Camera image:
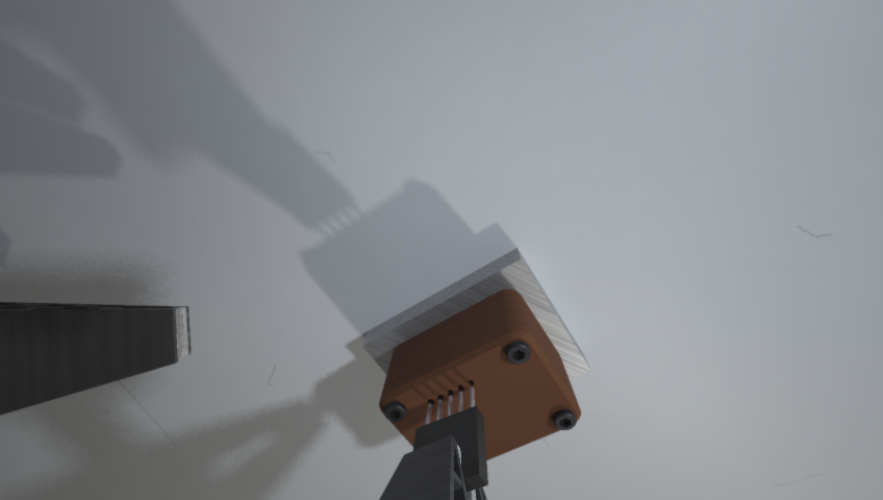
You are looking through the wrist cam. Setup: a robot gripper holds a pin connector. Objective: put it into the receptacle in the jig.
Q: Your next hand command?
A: Turn the pin connector 4.4 degrees anticlockwise, as seen from its tail end. Then guide it straight in.
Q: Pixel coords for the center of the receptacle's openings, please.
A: [450, 392]
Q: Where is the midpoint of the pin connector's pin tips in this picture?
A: [450, 397]
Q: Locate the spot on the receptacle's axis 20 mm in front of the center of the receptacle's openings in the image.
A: [447, 451]
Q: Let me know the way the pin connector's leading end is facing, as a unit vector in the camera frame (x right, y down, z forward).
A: [0.05, -0.38, 0.92]
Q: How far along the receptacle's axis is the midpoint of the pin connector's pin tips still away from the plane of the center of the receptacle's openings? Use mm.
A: 1.5 mm
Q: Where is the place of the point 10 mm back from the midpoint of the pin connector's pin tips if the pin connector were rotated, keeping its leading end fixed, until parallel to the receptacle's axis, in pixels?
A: [449, 424]
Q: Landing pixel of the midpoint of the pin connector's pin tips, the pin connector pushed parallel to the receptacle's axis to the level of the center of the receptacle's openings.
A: [450, 393]
